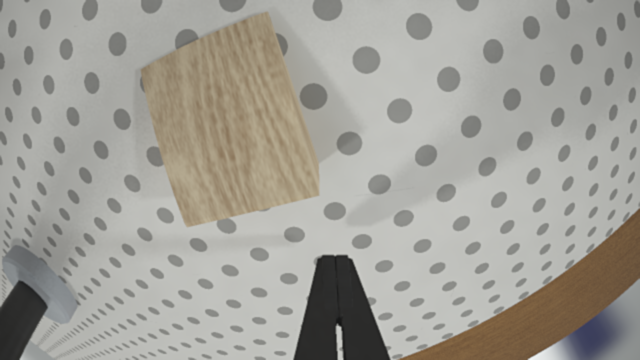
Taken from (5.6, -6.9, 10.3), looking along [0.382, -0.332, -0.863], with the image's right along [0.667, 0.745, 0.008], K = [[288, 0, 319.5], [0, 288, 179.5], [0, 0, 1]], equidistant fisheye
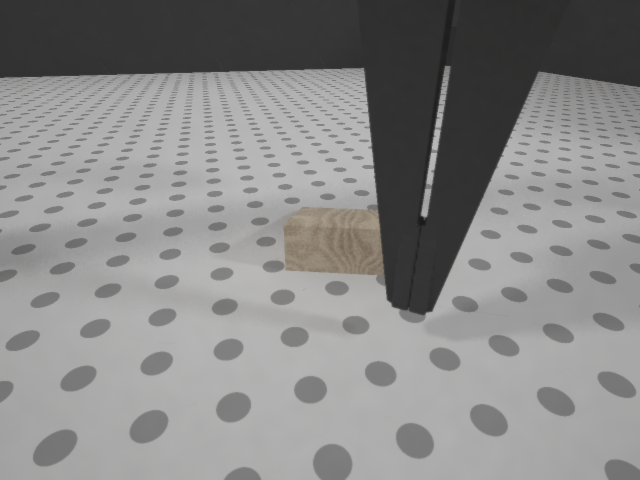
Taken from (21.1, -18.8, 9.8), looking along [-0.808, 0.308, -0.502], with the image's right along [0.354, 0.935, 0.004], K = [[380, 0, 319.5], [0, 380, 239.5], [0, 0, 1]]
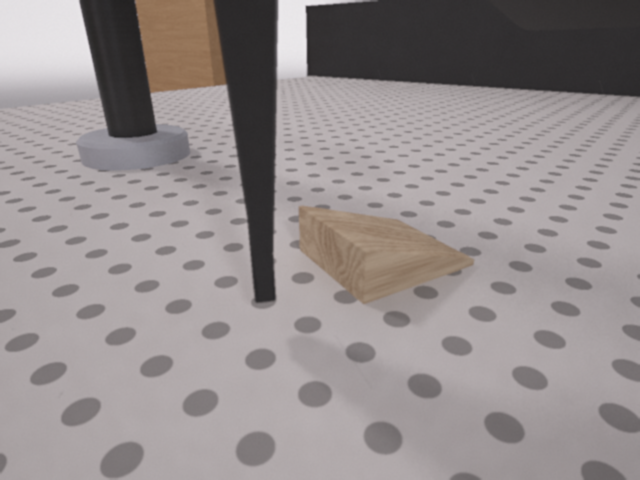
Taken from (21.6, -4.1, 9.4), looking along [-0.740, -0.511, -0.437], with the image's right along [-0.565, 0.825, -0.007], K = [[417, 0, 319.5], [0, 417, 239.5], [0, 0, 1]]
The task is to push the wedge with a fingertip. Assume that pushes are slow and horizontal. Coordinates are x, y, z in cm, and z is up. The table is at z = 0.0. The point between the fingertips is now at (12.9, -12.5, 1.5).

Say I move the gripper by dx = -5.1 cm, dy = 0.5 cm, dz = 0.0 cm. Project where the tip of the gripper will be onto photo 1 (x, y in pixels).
(253, 176)

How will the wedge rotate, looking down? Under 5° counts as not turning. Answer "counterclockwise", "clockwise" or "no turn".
no turn

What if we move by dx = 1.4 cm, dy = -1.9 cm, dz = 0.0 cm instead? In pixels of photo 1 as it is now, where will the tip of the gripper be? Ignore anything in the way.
(322, 292)
